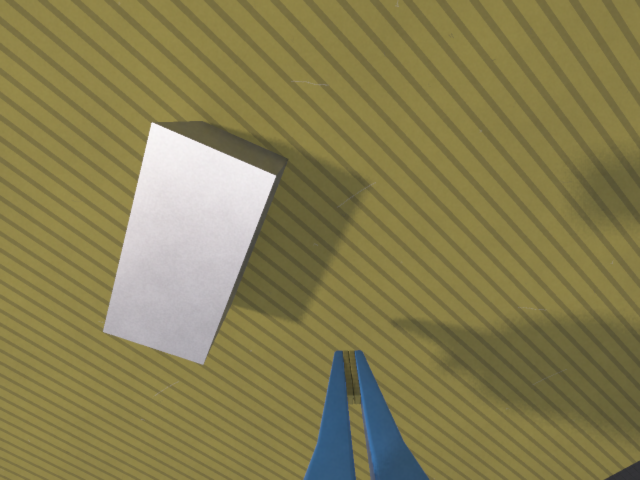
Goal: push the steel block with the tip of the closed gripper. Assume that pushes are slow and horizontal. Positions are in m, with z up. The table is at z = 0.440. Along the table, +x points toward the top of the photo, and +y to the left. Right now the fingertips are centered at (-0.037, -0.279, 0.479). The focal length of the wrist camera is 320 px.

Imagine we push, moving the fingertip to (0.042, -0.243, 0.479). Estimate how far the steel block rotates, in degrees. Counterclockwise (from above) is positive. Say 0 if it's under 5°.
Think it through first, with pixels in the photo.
The push goes from (348, 353) to (251, 165).
In the photo, it goes mostly up.
The center of mass is at (202, 238). Projected to the push's height, it's at (188, 254).
The push's line passes right of the center of mass.
Pushing up, right of the center of mass, turns it counterclockwise.
Answer: 16
